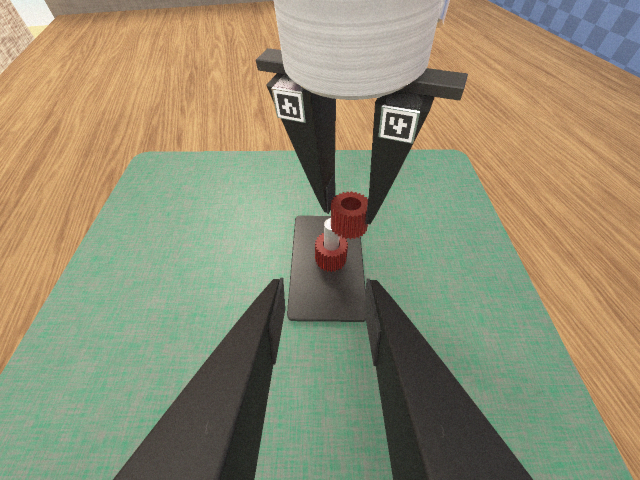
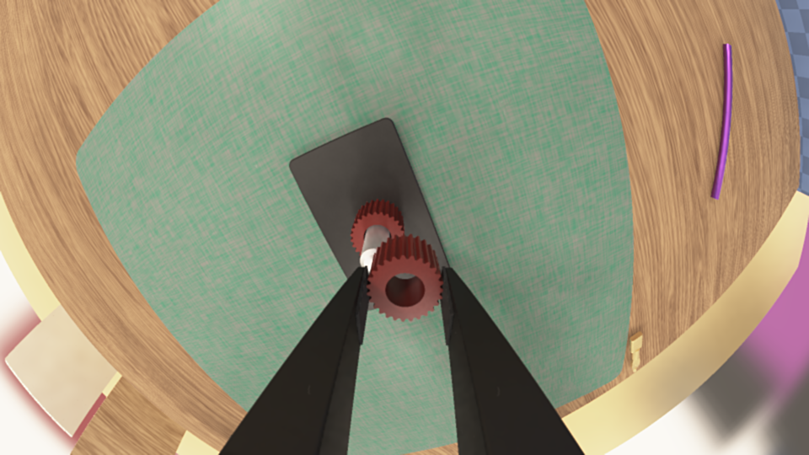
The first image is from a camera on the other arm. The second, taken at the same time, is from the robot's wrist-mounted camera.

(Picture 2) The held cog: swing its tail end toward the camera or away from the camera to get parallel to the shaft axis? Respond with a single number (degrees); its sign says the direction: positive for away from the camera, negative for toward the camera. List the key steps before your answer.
If it were straight, the held cog would be seen about 30° from end-on
It's seen about 26° from end-on
Its tail end leans 30 - 26 = 4° toward the camera, so its leading end points away from the camera
So: 4
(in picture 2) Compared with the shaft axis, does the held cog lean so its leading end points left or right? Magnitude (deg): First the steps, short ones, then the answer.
Leading end at [405, 264]
20 mm back along its center line: [405, 286]
If it were straight, that would be at [406, 288]
The difference has a component of 1.6 px left
At about 2.52 px/mm, that's 1.6 / 2.52 = 0.6 mm
Its tail end leans asin(0.6 / 20) = 2° that way, so its leading end points right
So: 2 degrees right
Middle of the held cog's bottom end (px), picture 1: [348, 226]
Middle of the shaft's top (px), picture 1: [332, 222]
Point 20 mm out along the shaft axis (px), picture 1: [333, 204]
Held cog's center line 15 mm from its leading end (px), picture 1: [350, 212]
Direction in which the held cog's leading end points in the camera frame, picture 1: [0.00, 0.68, 0.73]
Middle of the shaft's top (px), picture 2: [374, 263]
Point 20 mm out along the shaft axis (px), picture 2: [371, 287]
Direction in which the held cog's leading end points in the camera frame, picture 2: [0.01, -0.32, 0.95]
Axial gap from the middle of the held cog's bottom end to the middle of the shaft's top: 1.2 mm
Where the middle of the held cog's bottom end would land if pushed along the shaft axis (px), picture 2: [405, 262]
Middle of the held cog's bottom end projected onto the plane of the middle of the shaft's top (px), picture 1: [348, 227]
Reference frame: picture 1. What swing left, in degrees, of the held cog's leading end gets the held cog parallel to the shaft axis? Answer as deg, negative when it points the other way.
0
